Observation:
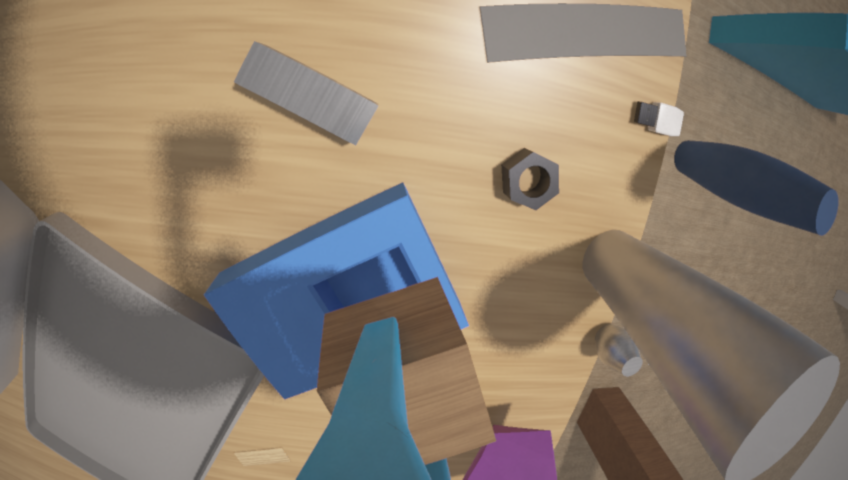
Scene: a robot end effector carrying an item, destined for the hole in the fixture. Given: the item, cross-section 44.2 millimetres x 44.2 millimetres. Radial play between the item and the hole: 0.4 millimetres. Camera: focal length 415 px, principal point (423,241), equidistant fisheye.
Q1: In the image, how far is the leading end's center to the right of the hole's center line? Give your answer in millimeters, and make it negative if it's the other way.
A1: 8.6
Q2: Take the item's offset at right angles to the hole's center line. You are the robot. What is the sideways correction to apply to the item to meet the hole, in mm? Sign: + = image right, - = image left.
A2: -8.6 mm
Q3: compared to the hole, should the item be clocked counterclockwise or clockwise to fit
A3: counterclockwise
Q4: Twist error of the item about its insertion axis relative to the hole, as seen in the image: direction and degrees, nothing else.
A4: clockwise 7°
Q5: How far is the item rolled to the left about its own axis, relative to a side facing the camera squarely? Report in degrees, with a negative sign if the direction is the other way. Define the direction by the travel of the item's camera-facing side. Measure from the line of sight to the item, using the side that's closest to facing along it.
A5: 10
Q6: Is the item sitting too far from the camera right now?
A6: No
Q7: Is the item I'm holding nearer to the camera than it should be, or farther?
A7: It's nearer than it should be.
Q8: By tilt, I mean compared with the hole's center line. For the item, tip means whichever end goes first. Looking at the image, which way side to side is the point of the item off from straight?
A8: Left
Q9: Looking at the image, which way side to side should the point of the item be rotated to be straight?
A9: Right
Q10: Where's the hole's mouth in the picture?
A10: (376,306)
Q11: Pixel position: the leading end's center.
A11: (399,342)
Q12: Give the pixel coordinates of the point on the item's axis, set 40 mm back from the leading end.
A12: (412,412)
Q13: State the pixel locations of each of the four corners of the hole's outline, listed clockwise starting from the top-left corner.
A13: (312,287), (399,247), (437,322), (357,356)
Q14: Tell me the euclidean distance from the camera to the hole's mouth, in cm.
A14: 19.9 cm
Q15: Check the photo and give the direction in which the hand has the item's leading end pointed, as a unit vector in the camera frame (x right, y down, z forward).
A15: [-0.15, -0.34, 0.93]
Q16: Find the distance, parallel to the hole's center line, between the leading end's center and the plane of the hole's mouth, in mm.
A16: 38.4 mm
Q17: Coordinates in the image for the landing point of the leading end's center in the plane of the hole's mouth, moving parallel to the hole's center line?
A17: (394,294)
